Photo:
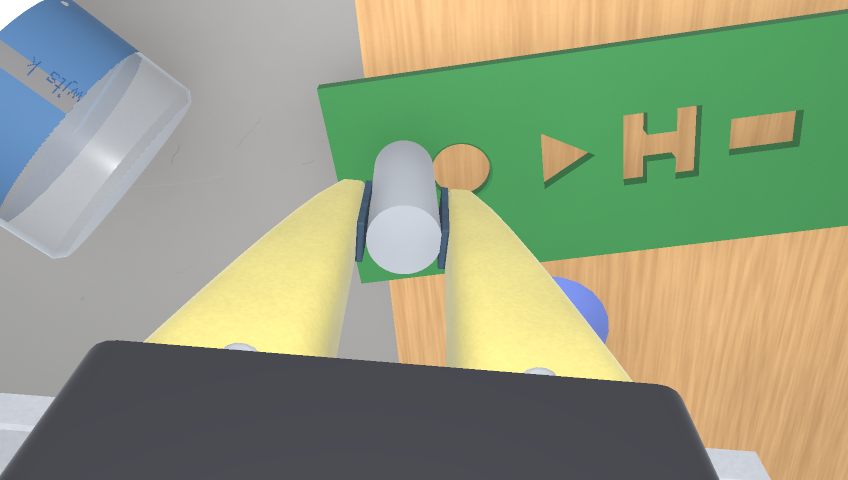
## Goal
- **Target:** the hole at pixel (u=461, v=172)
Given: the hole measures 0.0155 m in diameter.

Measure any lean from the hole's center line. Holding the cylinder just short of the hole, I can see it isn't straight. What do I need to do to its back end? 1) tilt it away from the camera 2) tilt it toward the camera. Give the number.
1
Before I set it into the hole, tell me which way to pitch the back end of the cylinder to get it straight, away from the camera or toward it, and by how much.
Away from the camera by 4°
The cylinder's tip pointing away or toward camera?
away
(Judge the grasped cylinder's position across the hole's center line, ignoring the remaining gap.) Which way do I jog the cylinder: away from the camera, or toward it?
away
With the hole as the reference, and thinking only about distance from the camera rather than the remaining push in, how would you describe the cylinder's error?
Closer to the camera than the target
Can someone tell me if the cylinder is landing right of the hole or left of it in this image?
It's landing left of it.
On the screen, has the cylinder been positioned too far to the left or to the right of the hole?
It has been positioned too far to the left.
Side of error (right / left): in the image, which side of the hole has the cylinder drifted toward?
Left
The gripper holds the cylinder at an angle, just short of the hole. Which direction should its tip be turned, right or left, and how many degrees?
Right, 2 degrees
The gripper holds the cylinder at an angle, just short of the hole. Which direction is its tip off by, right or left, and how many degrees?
Left, 2 degrees
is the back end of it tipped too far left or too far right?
right
